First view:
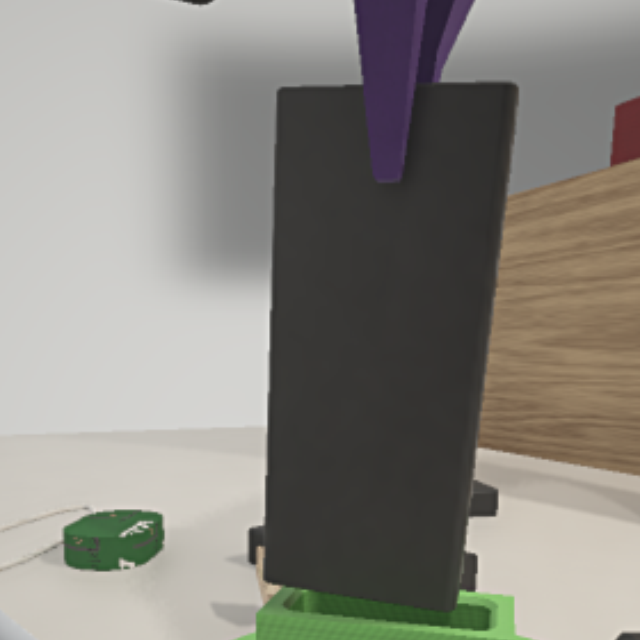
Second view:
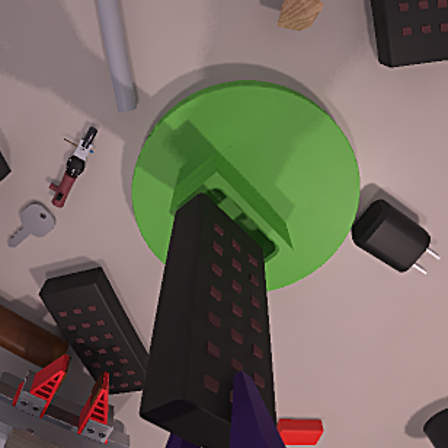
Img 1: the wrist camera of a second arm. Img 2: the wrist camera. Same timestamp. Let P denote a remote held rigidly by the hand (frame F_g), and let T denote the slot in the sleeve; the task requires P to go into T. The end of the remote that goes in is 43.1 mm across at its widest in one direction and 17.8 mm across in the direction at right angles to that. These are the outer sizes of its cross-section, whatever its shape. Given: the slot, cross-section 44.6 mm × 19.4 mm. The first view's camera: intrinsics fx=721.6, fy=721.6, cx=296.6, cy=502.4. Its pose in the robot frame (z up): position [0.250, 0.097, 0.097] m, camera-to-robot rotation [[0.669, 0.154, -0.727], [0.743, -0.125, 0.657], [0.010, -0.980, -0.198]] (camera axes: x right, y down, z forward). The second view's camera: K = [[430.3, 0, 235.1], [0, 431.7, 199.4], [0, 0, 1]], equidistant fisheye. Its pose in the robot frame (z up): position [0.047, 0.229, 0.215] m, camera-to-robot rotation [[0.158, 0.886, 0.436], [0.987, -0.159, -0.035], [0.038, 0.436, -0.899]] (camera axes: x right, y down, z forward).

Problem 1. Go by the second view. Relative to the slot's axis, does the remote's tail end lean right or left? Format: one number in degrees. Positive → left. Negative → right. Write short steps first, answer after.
Tip at [220, 232]
50 mm back along its center line: [217, 314]
If it were straight, that would be at [221, 303]
The difference has a component of 5.4 px left
At about 2.81 px/mm, that's 5.4 / 2.81 = 1.9 mm
Its tail end leans asin(1.9 / 50) = 2° that way, so its tip points right
=> 2
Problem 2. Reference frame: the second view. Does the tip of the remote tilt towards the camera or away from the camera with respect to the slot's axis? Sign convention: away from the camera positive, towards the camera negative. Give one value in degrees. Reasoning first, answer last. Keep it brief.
If it were straight, the remote would be seen about 30° from end-on
It's seen about 37° from end-on
Its tail end leans 37 - 30 = 7° away from the camera, so its tip points towards the camera
=> -7
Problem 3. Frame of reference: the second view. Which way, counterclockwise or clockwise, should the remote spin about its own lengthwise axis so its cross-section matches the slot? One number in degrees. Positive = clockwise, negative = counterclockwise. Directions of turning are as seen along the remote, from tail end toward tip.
-1
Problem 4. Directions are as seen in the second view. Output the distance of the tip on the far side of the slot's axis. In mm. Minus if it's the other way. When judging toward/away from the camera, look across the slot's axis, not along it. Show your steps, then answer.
The second view: tip at [220, 232], slot at [233, 232]
The first view: tip at [362, 582], slot at [390, 604]
Let g be the gap along the axis, d the offset away from the second view's camera, and s the offset to the right in the second view
s ≈ -5.8 mm
In the second view it looks -0.3 mm out along the axis: 0.5 g + 0.86 d + 0.02 s = -0.3
In the first view it looks 4.5 mm out along the axis: 0.94 g - 0.24 d + 0.22 s = 4.5
Solving: g = 5.3 mm, d = -3.3 mm
=> -3.3
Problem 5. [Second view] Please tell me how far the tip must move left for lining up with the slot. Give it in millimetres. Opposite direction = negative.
-5.8
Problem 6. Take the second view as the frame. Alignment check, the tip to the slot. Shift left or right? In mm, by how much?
Right, 5.8 mm
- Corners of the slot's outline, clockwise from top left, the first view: [307, 582], [491, 600], [490, 629], [284, 608]
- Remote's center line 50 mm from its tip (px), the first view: [378, 359]
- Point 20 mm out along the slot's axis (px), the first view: [393, 519]
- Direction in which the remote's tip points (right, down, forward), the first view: [-0.04, 0.95, 0.31]
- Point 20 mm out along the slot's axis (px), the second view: [234, 255]
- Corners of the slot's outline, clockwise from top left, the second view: [184, 213], [216, 186], [279, 249], [248, 272]
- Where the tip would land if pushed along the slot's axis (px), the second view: [220, 226]
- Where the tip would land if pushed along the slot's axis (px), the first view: [361, 604]
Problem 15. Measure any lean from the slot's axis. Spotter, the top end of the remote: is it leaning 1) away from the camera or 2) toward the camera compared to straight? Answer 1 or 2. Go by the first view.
2
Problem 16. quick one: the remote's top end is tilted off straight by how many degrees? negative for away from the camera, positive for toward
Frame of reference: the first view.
+6°
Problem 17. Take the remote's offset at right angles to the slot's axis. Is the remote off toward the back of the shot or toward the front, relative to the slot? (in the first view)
Toward the front
